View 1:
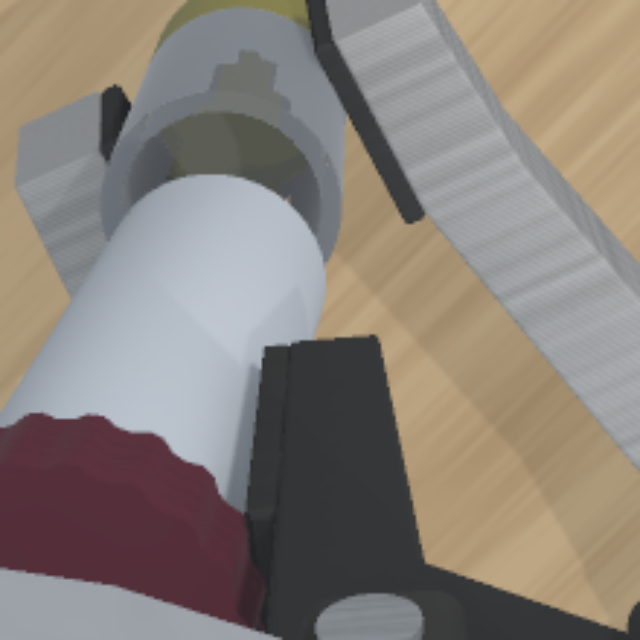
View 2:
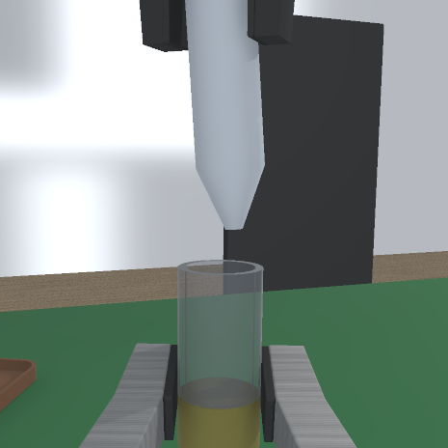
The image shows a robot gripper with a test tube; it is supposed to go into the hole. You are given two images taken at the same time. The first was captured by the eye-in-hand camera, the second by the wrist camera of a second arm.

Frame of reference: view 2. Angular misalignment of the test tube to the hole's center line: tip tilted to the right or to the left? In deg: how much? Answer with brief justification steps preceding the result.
Tip at (233, 229)
50 mm back along its center line: (221, 13)
If it were straight, that would be at (236, 10)
The difference has a component of 15.6 px to the left
At about 4.35 px/mm, that's 15.6 / 4.35 = 3.6 mm
Its rear end leans asin(3.6 / 50) = 4° that way, so its tip points to the right
=> right, 4°
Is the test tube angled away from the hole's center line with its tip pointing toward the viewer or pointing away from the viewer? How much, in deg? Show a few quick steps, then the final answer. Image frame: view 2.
If it were straight, the test tube would be seen about 84° from end-on
It's seen about 86° from end-on
Its rear end leans 86 - 84 = 2° away from the viewer, so its tip points toward the viewer
=> toward, 2°
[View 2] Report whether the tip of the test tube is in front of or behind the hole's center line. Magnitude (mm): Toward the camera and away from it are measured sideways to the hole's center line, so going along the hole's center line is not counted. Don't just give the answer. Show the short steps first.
View 2: tip at (233, 229), hole at (220, 266)
View 1: tip at (243, 217), hole at (221, 207)
Let g be the gap along the axis, d the offset away from view 2's camera, and s the offset to the right in view 2
s ≈ 3.1 mm
In view 2 it looks 9.0 mm out along the axis: 0.98 g + 0.18 d = 9.0
In view 1 it looks 0.4 mm out along the axis: 0.32 g - 0.76 d - 0.57 s = 0.4
Solving: g = 9.0 mm, d = 0.9 mm
=> behind, 0.9 mm
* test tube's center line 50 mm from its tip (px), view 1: (120, 490)
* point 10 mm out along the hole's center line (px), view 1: (212, 247)
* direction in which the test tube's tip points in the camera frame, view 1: [0.07, -0.22, 0.97]
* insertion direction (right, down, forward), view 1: [-0.01, -0.23, 0.97]
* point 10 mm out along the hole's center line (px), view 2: (220, 225)
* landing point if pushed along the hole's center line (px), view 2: (233, 266)
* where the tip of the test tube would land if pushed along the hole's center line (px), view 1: (249, 183)
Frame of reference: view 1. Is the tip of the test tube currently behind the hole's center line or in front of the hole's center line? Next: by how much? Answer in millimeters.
in front, 2.6 mm
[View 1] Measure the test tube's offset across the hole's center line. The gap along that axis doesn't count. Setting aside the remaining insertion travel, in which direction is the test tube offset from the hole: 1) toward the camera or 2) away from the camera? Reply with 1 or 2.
1
